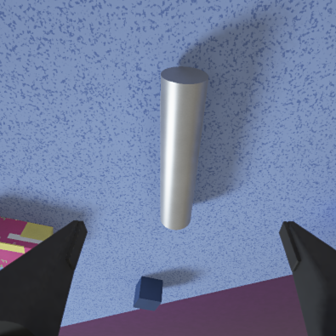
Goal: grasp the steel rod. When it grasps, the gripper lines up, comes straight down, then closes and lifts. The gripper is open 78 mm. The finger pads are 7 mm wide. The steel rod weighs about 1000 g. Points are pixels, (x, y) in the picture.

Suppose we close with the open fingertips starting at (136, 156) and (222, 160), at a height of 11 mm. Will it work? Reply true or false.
true
